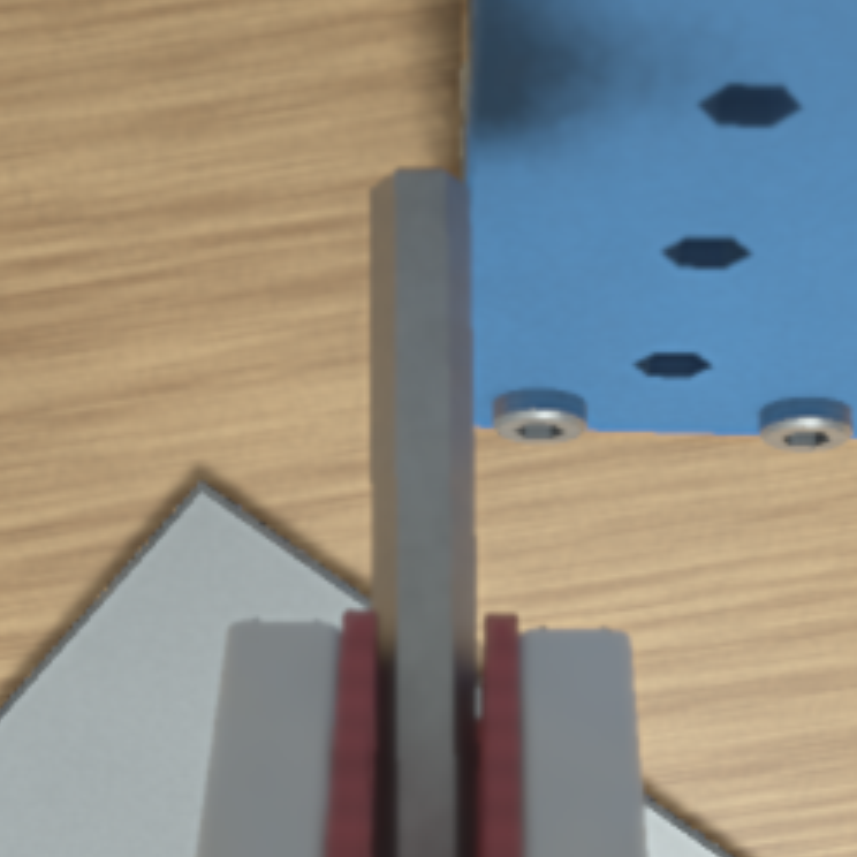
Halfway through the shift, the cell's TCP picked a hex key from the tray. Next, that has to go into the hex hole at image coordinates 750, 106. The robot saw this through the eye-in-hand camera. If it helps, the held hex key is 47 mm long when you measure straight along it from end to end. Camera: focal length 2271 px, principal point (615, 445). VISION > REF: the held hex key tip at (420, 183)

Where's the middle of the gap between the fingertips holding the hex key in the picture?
(428, 697)

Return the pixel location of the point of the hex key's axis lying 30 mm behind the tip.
(425, 785)

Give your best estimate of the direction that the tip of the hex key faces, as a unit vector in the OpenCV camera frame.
[-0.03, -0.96, 0.29]

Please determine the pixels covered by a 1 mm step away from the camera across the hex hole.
9.6

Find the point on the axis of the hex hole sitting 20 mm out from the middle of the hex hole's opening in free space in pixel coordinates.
(756, 498)

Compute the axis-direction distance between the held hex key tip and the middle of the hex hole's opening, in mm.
2.5 mm

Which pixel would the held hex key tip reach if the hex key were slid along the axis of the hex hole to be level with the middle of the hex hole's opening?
(421, 138)

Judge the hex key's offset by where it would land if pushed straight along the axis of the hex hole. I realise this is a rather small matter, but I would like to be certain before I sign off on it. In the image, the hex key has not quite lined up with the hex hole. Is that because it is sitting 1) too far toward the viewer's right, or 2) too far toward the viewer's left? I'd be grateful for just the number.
2

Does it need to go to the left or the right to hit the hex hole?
right

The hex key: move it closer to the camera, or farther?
Closer

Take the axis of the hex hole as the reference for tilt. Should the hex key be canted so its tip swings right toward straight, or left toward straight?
Right

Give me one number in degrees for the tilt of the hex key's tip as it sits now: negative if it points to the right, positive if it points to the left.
+2.2°
